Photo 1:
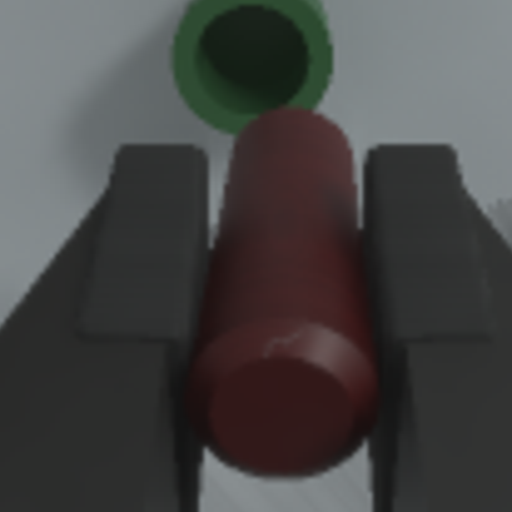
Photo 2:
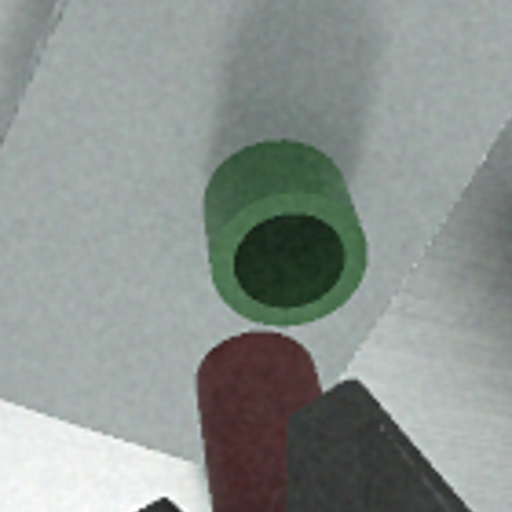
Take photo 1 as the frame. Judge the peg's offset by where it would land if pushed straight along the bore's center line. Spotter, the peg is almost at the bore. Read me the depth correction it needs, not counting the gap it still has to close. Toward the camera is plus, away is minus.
+4.7 mm
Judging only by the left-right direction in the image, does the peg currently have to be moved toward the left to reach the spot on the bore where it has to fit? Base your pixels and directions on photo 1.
Yes
